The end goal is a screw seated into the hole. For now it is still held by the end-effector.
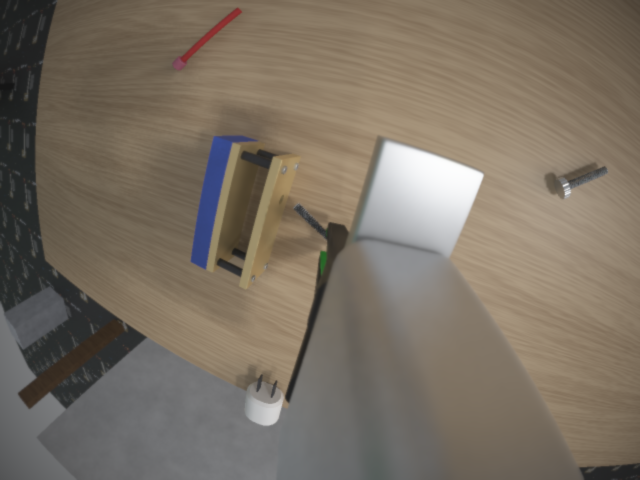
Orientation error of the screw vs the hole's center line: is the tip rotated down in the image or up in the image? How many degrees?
up, 22 degrees

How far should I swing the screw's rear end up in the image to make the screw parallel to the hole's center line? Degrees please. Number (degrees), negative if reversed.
22

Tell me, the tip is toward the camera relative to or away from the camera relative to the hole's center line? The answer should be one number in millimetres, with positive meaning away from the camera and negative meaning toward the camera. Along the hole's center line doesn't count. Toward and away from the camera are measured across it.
-4

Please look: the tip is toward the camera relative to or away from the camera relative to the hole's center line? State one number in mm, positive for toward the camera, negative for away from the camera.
4

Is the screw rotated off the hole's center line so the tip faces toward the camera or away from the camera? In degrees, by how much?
toward, 2 degrees

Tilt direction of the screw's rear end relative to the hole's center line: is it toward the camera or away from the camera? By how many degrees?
away, 2 degrees

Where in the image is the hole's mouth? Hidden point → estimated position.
[281, 199]

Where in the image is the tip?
[295, 205]

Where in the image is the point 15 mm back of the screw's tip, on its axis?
[316, 225]

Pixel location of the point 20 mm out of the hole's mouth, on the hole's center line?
[314, 213]

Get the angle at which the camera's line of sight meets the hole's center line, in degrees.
74 degrees

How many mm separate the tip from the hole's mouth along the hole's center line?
10 mm

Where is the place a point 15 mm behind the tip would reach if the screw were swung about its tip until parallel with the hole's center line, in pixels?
[321, 216]

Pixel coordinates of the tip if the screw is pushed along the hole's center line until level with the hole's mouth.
[279, 198]
